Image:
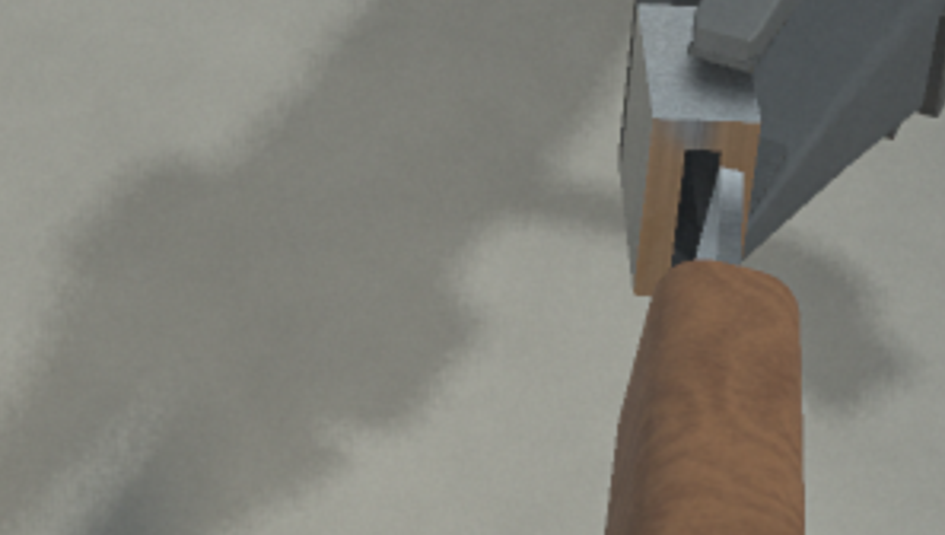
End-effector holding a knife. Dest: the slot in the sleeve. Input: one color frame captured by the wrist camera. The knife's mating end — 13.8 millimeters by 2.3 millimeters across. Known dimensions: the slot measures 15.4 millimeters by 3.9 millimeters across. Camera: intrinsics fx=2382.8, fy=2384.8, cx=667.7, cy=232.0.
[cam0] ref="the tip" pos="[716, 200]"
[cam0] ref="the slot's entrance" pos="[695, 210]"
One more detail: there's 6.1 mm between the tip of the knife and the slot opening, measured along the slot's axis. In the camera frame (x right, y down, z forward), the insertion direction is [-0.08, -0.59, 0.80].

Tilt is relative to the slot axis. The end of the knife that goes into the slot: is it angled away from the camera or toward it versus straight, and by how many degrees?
Away from the camera, 13°
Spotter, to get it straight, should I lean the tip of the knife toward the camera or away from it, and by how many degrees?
Toward the camera, 13°
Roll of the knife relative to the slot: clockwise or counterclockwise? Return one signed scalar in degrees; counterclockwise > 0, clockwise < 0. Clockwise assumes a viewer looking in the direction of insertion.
-8
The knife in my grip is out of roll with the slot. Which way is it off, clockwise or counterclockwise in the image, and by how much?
Clockwise, by 8°.
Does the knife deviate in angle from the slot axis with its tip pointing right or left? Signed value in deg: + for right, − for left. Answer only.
5
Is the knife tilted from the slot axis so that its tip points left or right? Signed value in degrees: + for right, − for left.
5
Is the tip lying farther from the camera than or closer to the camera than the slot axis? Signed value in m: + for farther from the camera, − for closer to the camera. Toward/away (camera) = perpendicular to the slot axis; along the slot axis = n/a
-0.0054
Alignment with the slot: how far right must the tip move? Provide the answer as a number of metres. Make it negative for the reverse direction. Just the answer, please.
-0.0023
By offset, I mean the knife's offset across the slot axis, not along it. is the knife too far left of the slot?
no
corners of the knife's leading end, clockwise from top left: [718, 173], [729, 175], [715, 226], [704, 224]
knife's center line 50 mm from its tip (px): [703, 442]
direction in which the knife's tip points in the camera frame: [0.04, -0.41, 0.91]
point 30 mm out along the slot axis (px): [723, 394]
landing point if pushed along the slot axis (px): [711, 166]
